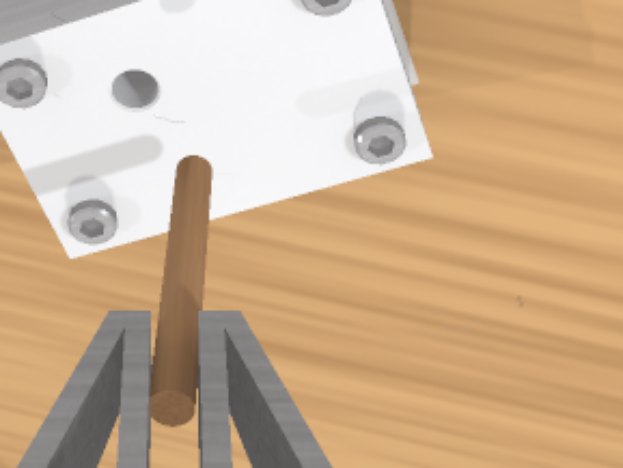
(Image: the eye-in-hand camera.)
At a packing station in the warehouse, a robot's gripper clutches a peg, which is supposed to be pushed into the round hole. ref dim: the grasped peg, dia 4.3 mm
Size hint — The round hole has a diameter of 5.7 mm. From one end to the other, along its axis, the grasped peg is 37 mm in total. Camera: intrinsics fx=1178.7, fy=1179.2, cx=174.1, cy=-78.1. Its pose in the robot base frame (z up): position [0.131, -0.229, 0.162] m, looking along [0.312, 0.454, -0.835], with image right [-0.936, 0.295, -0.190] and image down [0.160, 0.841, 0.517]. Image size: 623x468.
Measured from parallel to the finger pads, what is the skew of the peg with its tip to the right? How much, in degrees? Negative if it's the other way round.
4

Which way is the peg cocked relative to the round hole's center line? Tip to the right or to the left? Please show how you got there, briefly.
Tip at (194, 170)
30 mm back along its center line: (176, 355)
If it were straight, that would be at (198, 375)
The difference has a component of 23.0 px to the left
At about 10.55 px/mm, that's 23.0 / 10.55 = 2.2 mm
Its back end leans asin(2.2 / 30) = 4° that way, so its tip points to the right
So: right

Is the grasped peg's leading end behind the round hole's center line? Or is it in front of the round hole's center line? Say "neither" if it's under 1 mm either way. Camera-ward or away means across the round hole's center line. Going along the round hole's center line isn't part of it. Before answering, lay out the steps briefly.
Tip at (194, 170), round hole at (134, 90)
Gap along the axis ≈ 7.9 mm
Pushed straight in, it lands at (193, 128)
Its miss has a component of 37.5 px away from the viewer
Scale that way ≈ 6.62 px/mm
Offset = 37.5 / 6.62 = 5.7 mm
So: behind

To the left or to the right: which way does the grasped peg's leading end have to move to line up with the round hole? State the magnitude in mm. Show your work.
Tip at (194, 170), round hole at (134, 90)
Gap along the axis ≈ 7.9 mm
Pushed straight in, it lands at (193, 128)
Its miss has a component of 58.9 px to the right
Scale that way ≈ 8.16 px/mm
Offset = 58.9 / 8.16 = 7.2 mm
So: left, 7.2 mm

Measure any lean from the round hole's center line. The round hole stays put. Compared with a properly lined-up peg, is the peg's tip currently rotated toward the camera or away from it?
The tip is rotated 5° away from the camera.

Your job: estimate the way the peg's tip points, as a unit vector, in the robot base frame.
[0.16, 0.11, -0.98]

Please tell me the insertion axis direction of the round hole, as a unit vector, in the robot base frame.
[0.20, 0.01, -0.98]
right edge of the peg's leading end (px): (212, 171)
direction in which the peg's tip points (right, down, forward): [0.07, -0.39, 0.92]
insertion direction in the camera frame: [0.00, -0.46, 0.89]
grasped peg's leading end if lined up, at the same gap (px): (132, 131)
